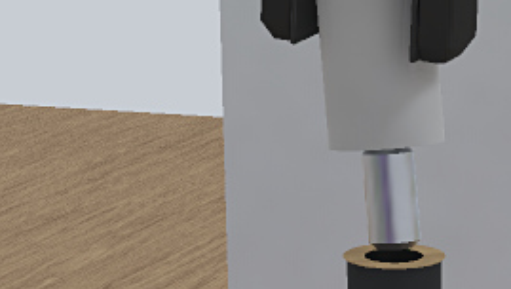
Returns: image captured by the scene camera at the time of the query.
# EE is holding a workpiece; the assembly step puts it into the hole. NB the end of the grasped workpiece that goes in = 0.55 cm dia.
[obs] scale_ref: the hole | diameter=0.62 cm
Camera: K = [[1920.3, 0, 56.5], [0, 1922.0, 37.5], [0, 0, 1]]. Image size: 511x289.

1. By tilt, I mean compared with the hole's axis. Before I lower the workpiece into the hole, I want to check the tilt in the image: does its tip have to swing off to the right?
No

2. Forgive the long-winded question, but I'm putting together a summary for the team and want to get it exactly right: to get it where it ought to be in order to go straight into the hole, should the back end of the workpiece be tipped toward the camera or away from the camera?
Toward
